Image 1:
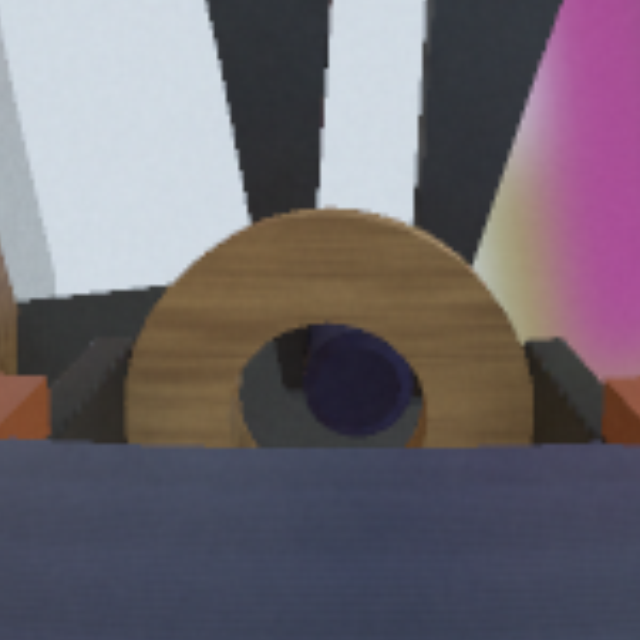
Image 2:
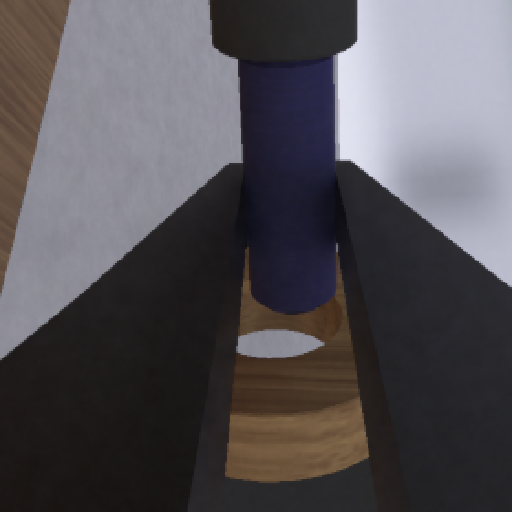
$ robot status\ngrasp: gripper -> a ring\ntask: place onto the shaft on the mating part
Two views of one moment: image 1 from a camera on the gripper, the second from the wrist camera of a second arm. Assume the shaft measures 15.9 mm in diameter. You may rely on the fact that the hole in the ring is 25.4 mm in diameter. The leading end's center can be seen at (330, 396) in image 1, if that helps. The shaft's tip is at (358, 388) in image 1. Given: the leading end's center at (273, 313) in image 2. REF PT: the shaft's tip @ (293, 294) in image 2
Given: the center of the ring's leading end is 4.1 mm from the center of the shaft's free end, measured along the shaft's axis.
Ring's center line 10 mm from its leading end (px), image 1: (328, 415)
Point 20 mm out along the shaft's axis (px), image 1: (360, 427)
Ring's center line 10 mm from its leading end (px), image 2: (274, 360)
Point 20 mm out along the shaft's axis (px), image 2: (296, 386)
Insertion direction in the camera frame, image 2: [-0.04, -0.96, -0.29]
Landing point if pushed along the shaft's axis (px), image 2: (272, 294)
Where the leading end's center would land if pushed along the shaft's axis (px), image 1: (331, 388)
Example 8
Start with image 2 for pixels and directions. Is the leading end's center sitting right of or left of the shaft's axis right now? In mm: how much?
Left, 3.8 mm
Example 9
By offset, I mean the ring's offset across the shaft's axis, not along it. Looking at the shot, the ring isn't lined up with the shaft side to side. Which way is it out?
Left
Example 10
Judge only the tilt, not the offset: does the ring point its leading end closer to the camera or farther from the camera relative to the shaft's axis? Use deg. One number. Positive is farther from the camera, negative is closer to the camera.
+0.5
